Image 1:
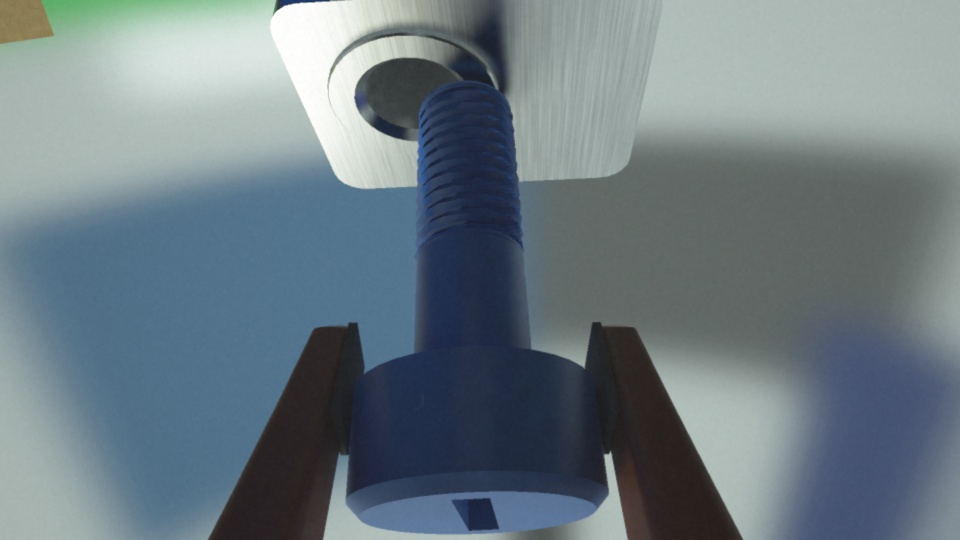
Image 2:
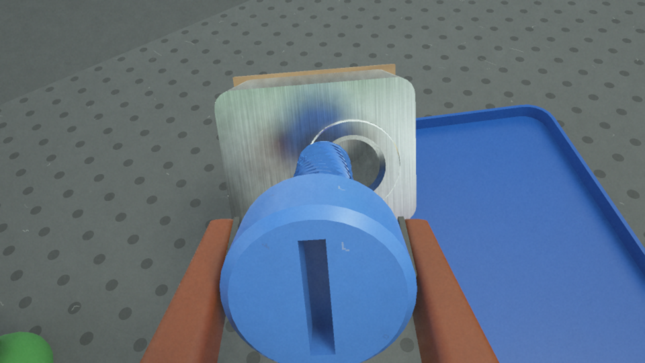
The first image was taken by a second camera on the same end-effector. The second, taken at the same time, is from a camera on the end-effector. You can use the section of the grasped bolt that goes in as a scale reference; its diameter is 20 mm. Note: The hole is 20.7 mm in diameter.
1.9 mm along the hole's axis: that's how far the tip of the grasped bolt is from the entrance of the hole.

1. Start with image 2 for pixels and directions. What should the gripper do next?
Swing the grasped bolt's back end 2° right and 2° to the near side, pivoting on its tip. Move the grasped bolt 10 mm right and 3 mm to the far side. Then slide it straight in.
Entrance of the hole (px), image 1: (414, 102)
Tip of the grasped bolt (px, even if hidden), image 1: (465, 114)
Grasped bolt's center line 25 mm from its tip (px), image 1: (468, 210)
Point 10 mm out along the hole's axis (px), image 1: (411, 140)
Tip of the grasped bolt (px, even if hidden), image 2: (323, 166)
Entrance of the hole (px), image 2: (352, 167)
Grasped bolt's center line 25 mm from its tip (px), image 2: (322, 191)
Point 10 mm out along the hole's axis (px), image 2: (354, 175)
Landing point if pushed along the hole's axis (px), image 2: (323, 164)
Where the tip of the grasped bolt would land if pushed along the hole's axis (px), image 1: (465, 107)
